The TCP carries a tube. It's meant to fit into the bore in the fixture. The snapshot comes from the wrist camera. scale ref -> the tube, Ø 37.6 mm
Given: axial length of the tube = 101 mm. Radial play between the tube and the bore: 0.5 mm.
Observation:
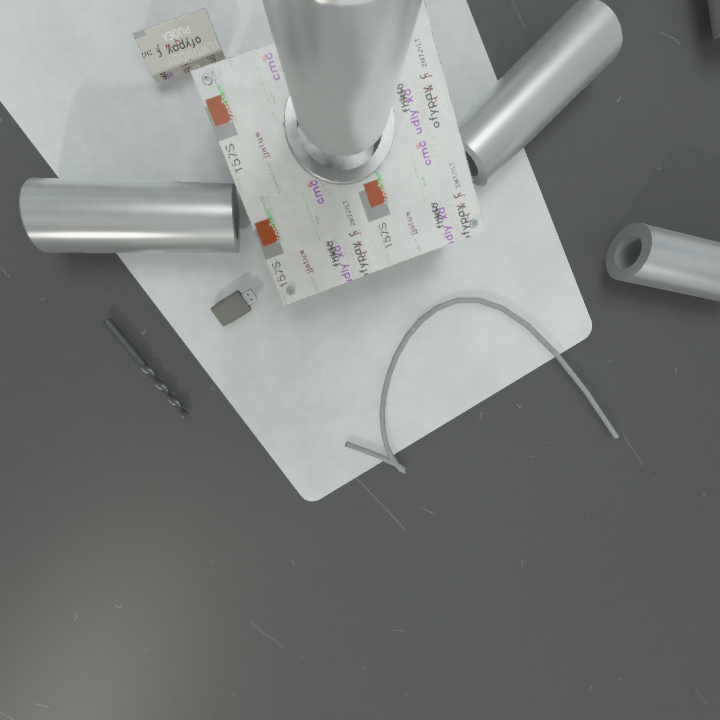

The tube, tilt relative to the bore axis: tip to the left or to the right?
right

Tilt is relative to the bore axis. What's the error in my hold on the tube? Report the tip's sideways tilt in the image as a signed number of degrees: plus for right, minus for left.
6°

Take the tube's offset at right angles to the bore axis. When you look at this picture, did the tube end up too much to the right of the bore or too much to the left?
left

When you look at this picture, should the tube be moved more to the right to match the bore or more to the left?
right

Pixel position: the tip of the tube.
(342, 105)

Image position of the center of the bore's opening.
(340, 123)

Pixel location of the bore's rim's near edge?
(328, 167)

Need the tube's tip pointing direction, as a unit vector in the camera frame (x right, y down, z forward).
[-0.04, -0.19, 0.98]

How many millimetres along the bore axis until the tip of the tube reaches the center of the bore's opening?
22.4 mm

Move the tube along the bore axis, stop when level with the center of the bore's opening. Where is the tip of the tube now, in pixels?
(337, 123)

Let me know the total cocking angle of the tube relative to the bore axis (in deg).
6°
